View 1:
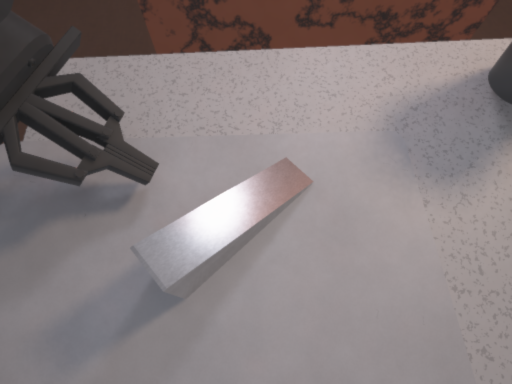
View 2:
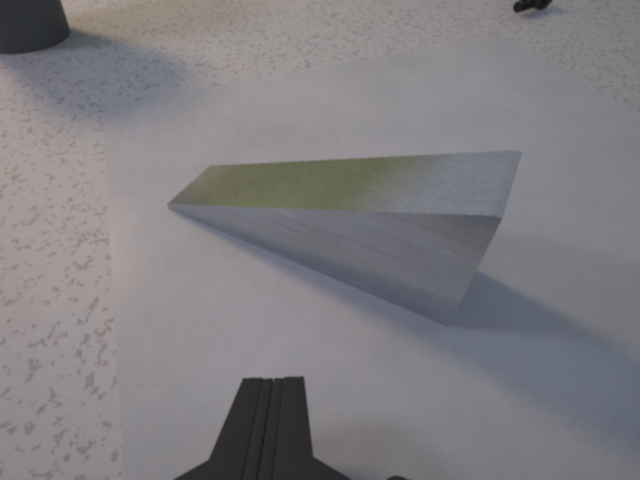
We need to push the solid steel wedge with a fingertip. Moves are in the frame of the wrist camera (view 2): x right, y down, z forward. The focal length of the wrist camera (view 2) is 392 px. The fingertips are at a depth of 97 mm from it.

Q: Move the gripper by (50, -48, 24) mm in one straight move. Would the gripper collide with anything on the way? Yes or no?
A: Yes
